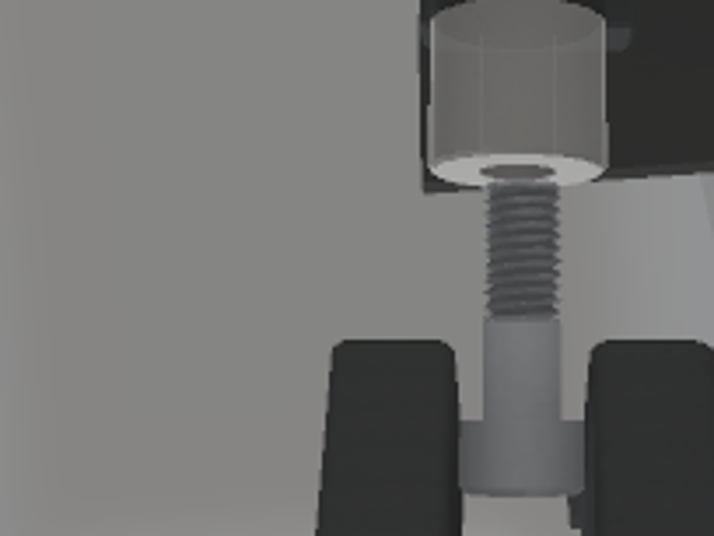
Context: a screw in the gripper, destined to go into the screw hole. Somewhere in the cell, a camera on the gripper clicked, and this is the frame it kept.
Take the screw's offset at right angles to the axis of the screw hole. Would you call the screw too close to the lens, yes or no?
Yes
